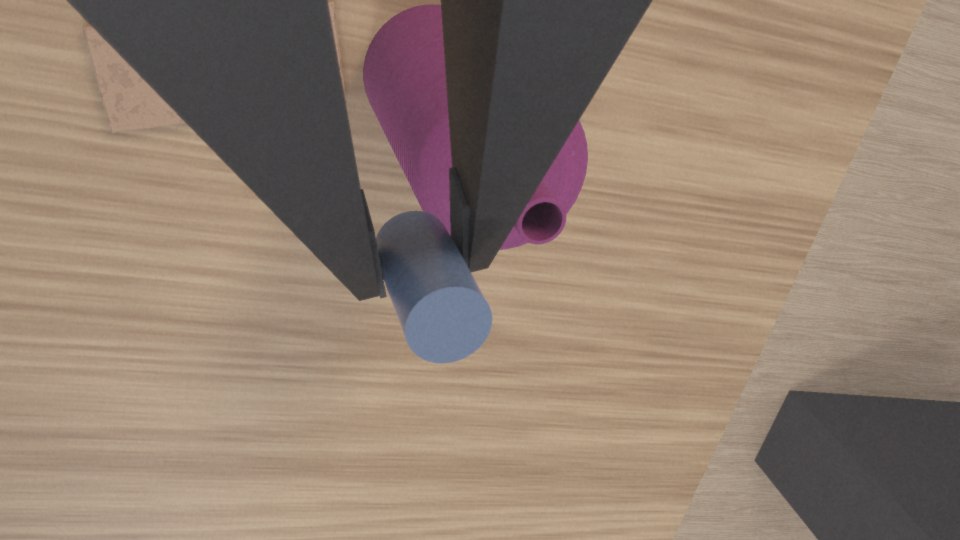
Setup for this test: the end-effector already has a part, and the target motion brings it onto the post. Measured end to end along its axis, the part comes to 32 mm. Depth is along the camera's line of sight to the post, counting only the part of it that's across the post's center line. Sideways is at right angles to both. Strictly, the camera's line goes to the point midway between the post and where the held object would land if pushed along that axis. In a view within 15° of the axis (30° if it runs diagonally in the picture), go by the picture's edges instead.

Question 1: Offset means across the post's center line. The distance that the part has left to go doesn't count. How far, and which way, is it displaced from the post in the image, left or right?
26.4 mm left

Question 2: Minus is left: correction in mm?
26.4 mm
